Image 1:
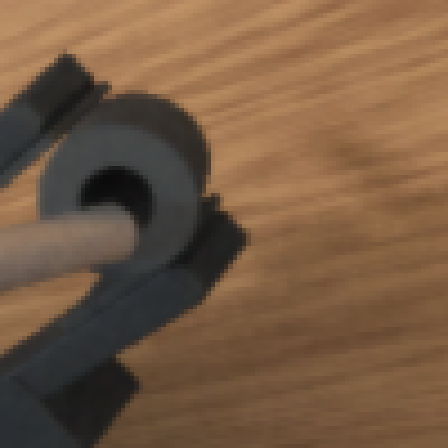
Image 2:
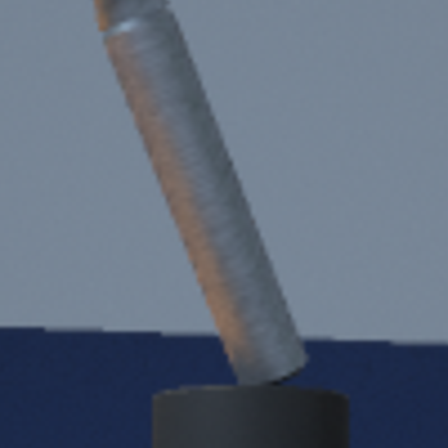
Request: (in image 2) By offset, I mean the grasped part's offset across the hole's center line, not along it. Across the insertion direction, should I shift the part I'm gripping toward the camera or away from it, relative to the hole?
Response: I should shift it away from the camera.

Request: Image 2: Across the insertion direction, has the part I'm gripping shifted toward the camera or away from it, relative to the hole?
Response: It has shifted toward the camera.

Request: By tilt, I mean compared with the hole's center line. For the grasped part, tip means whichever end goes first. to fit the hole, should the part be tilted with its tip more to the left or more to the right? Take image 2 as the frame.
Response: left

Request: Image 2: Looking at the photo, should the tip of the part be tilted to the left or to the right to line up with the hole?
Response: To the left.

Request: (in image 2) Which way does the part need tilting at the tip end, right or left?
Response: Left

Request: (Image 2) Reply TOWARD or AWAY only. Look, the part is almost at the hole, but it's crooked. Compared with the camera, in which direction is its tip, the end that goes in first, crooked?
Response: AWAY

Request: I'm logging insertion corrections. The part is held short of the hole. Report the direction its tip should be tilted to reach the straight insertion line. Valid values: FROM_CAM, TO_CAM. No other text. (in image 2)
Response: TO_CAM

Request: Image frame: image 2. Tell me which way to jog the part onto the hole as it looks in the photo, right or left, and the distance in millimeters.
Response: Left, 2.7 millimeters
